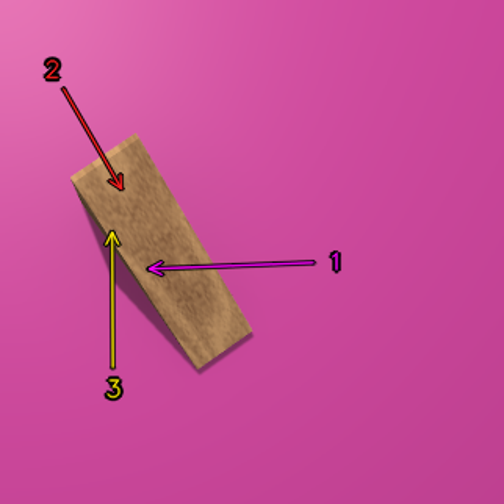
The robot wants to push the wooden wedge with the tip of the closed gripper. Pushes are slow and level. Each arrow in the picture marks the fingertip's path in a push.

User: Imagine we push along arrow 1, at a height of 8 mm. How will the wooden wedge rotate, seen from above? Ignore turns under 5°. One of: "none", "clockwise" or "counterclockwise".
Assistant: clockwise
